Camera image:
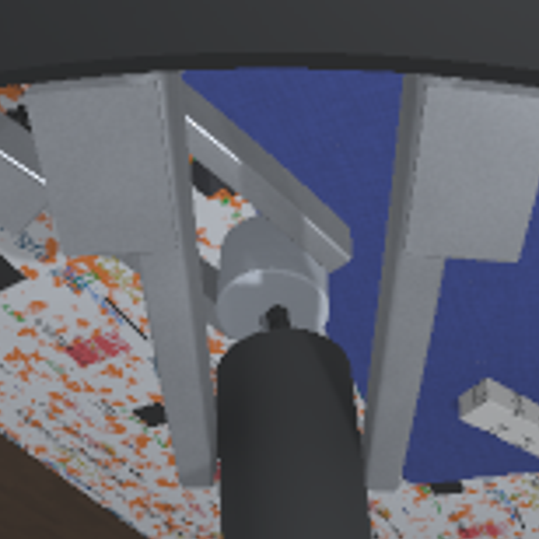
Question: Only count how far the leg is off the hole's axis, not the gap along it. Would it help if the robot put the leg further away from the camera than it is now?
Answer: Yes
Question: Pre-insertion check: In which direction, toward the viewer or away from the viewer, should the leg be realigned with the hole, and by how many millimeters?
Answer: Away from the viewer, 3.4 mm
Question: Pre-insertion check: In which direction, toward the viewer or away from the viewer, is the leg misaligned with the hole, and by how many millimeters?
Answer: Toward the viewer, 3.4 mm
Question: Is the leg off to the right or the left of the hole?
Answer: It's off to the right.
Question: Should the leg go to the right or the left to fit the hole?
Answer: It should go to the left.
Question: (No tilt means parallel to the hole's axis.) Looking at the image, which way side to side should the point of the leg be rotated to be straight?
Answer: Right
